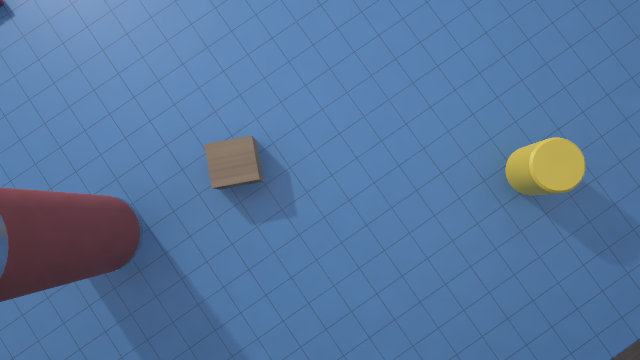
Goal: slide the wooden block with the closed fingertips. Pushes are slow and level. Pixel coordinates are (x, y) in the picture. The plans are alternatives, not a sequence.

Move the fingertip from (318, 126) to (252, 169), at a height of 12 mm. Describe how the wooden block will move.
It slides, and turns clockwise by about 25° (seen from above).

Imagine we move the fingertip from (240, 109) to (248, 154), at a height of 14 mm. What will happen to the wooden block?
It slides, and turns clockwise by about 25° (seen from above).
